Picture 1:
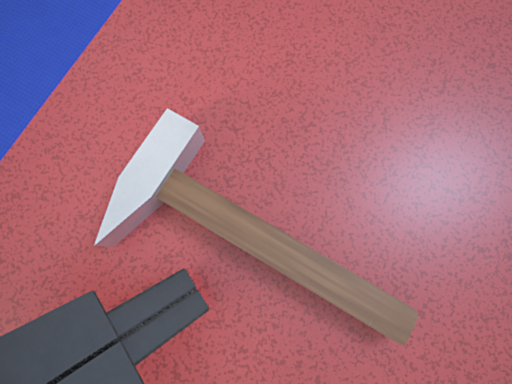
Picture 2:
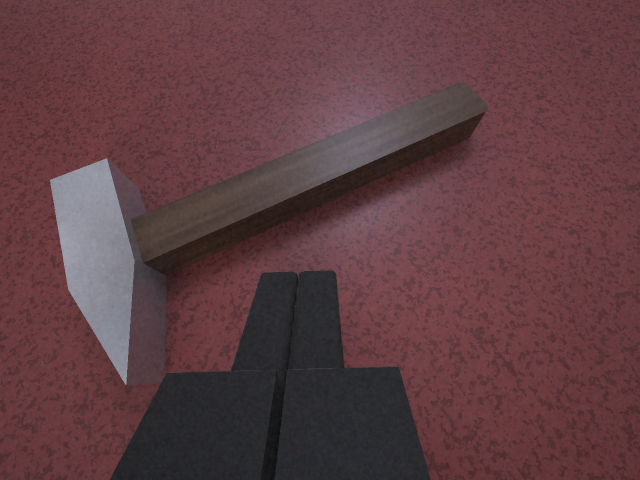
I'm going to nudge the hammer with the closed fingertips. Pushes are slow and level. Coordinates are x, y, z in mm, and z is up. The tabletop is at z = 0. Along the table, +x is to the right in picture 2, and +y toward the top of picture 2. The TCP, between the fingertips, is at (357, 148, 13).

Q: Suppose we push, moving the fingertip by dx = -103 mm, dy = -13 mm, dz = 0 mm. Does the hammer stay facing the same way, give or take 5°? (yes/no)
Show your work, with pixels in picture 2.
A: The push goes from (299, 292) to (17, 328).
In picture 2, it goes mostly left.
The center of mass is at (139, 242).
The push's line passes below the center of mass.
Pushing left, below the center of mass, turns it clockwise.
Answer: no
